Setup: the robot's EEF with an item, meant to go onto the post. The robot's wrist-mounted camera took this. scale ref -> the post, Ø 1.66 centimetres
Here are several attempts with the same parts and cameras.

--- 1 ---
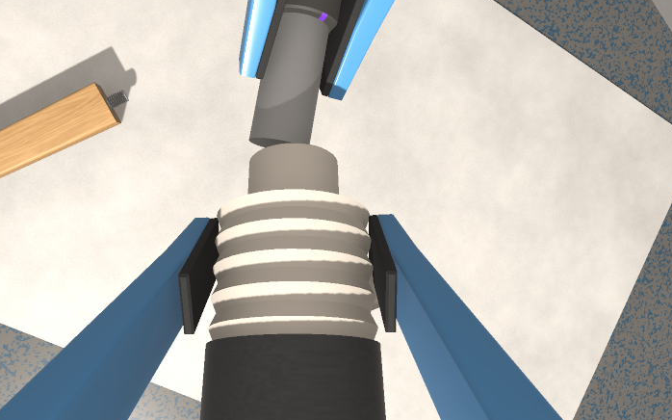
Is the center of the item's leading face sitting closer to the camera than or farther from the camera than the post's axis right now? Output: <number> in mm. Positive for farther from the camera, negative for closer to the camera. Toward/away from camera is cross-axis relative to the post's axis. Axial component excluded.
0.1

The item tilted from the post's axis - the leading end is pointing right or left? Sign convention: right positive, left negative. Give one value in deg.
-8

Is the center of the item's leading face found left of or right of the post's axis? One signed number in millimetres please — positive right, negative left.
4.8

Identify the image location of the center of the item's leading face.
(293, 163)

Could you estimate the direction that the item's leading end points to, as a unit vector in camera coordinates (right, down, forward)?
[0.00, -0.89, 0.46]

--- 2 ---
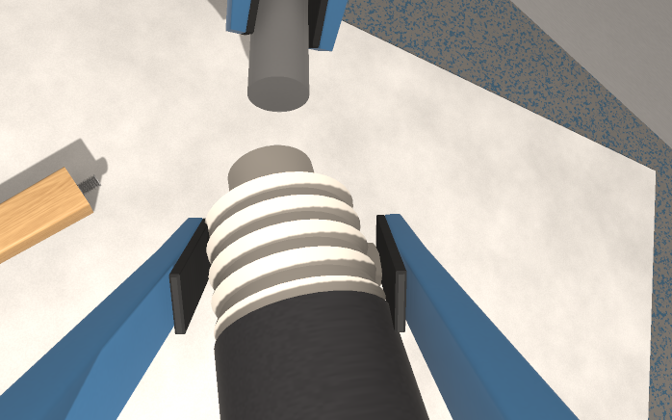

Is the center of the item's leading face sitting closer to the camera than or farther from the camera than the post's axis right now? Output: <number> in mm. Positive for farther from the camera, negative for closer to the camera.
15.9

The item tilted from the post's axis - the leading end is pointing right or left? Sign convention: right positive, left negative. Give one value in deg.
-11

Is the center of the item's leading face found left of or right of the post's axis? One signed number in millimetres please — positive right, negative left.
-1.7

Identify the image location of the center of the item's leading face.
(270, 173)

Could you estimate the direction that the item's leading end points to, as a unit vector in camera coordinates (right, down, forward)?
[-0.20, -0.74, 0.64]

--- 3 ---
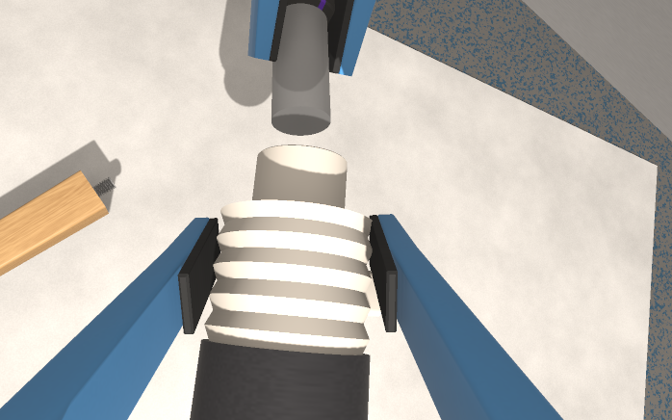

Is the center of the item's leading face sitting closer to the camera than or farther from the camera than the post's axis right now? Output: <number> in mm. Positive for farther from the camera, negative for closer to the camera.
-0.3

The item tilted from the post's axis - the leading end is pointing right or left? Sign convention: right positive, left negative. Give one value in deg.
5

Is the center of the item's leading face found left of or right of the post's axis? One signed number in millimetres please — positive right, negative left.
0.2

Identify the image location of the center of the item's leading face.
(302, 160)

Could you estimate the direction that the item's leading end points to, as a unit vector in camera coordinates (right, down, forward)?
[0.09, -0.94, 0.32]

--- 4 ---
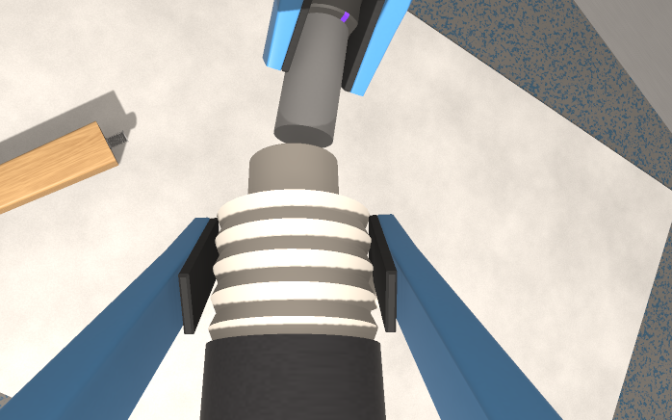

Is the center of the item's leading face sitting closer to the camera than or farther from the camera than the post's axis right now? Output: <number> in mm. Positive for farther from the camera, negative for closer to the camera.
1.1

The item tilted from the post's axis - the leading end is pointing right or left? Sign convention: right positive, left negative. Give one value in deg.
-9

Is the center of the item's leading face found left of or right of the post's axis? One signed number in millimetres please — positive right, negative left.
-1.4

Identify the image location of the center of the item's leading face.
(293, 163)

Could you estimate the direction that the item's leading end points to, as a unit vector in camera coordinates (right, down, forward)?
[0.00, -0.89, 0.46]

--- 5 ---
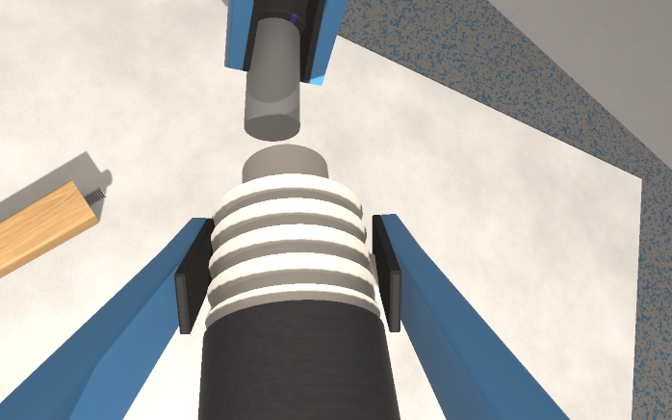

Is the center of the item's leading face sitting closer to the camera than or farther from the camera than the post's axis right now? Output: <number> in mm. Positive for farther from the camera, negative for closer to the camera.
-0.3

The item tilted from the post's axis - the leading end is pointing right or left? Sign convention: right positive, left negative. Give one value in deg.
-3

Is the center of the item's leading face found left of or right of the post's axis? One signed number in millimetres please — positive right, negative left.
4.0

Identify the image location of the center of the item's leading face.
(285, 171)

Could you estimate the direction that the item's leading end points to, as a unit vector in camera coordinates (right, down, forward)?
[-0.06, -0.77, 0.64]

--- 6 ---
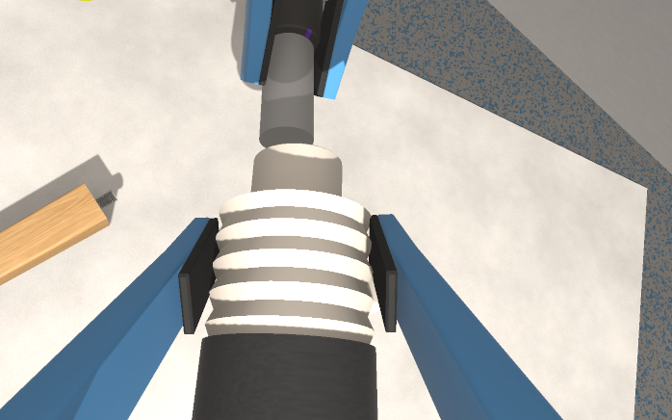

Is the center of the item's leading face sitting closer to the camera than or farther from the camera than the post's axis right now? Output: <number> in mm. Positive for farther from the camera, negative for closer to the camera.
-10.2

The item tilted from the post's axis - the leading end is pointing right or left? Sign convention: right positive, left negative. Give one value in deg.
2

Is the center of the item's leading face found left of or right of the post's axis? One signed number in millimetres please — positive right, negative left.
3.4

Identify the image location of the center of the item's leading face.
(297, 163)

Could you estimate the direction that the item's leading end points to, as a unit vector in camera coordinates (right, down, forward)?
[0.04, -0.89, 0.45]

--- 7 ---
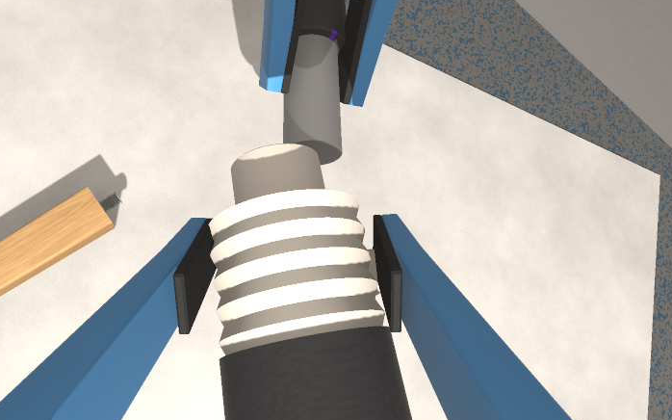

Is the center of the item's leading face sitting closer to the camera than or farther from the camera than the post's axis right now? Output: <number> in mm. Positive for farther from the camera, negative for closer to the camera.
-2.4

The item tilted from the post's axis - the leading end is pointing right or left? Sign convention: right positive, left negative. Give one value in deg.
-10

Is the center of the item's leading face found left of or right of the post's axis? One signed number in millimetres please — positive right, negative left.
-10.4

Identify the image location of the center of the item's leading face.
(274, 164)

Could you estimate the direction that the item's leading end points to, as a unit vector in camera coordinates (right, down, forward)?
[-0.17, -0.89, 0.42]

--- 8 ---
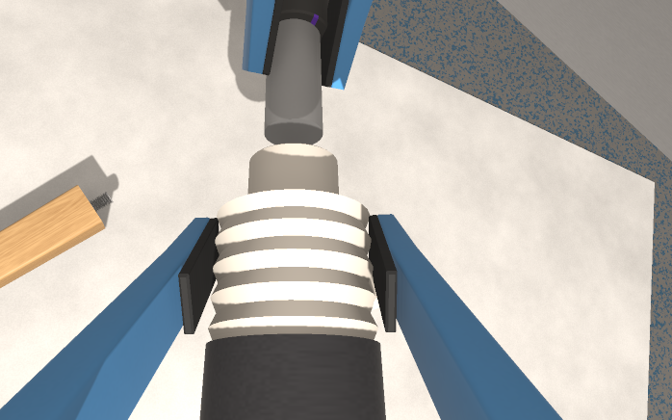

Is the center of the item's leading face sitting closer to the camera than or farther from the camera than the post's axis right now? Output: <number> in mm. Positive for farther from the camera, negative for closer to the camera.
0.0

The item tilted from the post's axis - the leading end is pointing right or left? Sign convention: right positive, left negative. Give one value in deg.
0

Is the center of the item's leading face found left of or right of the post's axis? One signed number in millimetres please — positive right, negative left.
0.0

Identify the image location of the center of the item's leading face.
(293, 163)

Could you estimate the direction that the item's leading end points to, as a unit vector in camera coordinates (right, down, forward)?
[0.00, -0.89, 0.46]
